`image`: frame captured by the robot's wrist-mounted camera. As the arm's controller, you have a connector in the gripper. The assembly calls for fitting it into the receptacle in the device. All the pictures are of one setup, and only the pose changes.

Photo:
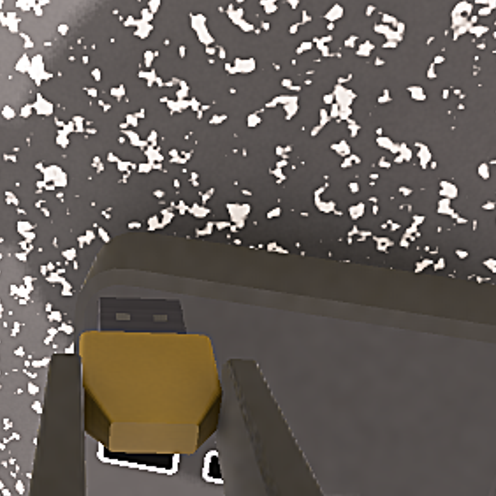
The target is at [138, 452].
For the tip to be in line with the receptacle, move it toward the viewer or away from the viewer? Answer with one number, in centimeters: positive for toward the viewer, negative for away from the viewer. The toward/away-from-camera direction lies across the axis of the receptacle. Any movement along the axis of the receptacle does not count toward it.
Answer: -3.4
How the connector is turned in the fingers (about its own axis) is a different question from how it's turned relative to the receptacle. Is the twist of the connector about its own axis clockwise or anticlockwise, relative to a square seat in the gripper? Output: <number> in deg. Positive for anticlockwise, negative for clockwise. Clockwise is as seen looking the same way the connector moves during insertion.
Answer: 0.0
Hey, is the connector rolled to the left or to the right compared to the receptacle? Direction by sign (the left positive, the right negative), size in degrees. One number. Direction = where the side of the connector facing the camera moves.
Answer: 0.6
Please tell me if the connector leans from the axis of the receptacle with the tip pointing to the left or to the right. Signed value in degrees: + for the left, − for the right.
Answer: 13.1

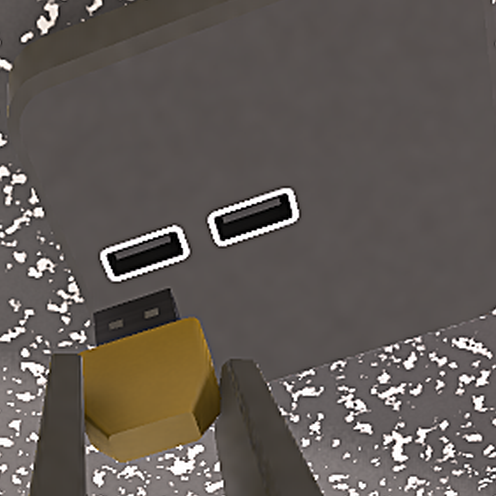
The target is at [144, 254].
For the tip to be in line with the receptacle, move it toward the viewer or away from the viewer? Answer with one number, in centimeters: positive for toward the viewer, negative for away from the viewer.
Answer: -0.5
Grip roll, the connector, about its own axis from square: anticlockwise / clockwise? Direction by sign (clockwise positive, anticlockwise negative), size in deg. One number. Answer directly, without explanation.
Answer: -22.3
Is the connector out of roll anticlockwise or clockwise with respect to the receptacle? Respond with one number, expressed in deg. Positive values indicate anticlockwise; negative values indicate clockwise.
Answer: -0.9

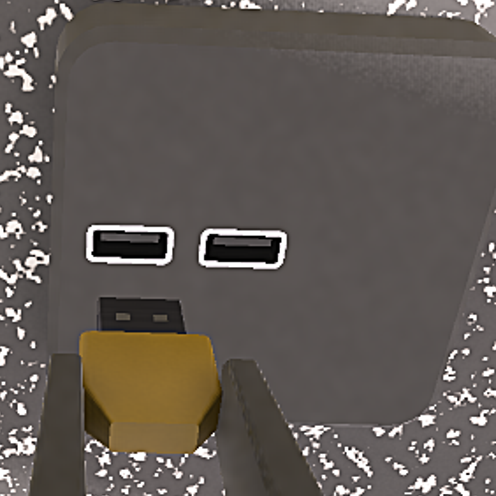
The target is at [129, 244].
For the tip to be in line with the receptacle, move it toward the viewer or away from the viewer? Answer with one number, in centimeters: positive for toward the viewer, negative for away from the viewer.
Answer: 0.0
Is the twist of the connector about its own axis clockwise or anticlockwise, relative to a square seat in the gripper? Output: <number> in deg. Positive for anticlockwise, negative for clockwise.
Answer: 0.0
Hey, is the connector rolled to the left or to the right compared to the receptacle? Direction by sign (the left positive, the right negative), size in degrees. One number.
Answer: 0.0
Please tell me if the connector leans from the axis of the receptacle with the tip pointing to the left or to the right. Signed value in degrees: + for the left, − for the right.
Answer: 0.0
